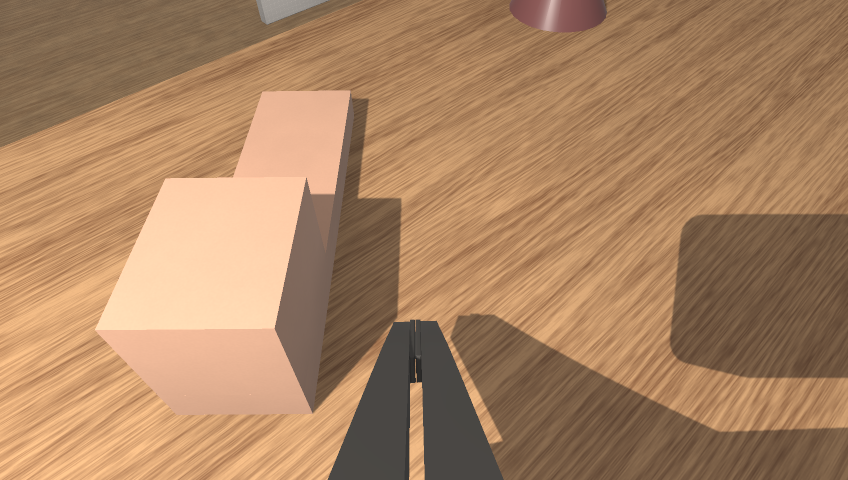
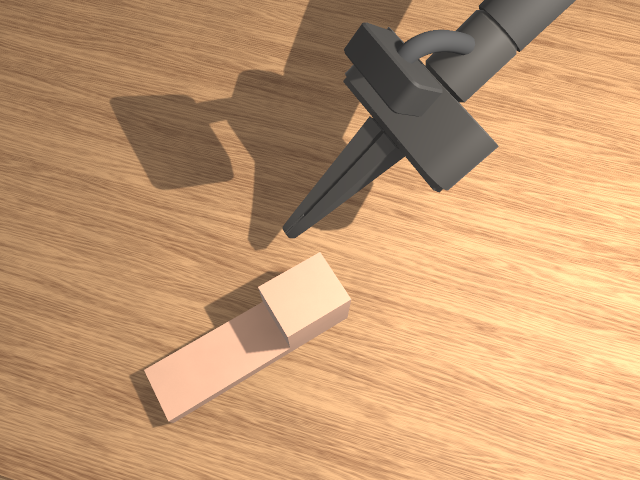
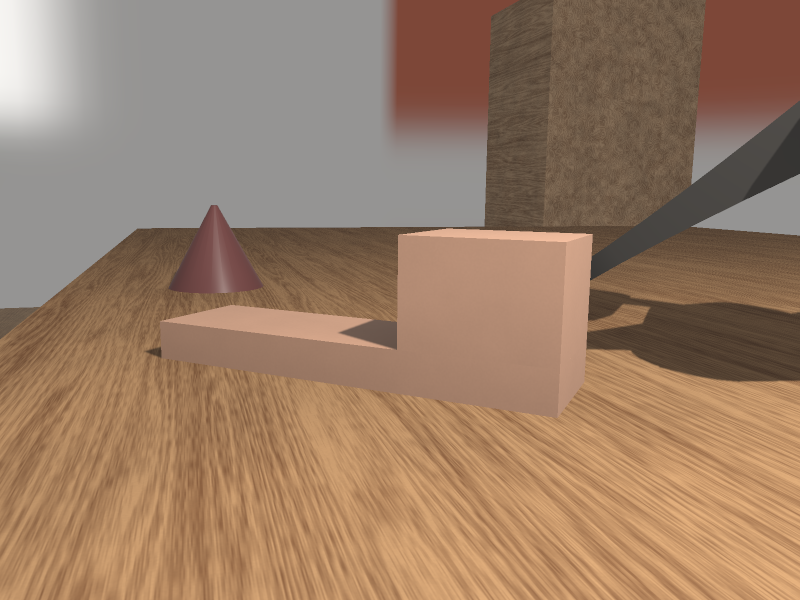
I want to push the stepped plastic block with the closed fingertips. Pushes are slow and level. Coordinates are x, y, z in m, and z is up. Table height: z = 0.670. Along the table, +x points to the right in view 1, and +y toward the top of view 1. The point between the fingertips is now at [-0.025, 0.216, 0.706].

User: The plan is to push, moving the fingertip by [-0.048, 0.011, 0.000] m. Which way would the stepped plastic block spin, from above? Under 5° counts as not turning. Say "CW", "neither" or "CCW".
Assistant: CW
